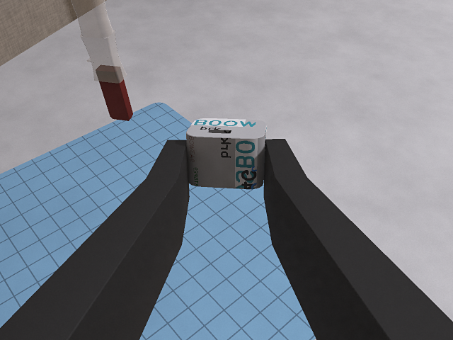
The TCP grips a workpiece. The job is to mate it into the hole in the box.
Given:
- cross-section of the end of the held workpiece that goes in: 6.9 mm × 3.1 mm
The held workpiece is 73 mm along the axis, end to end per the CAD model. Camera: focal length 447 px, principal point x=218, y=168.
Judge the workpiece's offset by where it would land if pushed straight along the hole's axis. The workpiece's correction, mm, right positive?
29.8 mm
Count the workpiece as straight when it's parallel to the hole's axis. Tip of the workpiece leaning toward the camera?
No
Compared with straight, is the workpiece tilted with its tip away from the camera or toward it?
It's tilted with its tip away from the camera.
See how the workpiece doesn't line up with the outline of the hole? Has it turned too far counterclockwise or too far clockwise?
clockwise
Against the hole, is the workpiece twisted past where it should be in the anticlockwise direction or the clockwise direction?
clockwise
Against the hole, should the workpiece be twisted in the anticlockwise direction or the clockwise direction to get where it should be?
anticlockwise
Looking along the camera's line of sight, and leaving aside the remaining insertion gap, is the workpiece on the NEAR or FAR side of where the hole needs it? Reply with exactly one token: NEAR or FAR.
FAR
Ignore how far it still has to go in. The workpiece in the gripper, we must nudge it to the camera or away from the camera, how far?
To the camera, 9.4 mm.
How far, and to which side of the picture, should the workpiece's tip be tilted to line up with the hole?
7° to the left
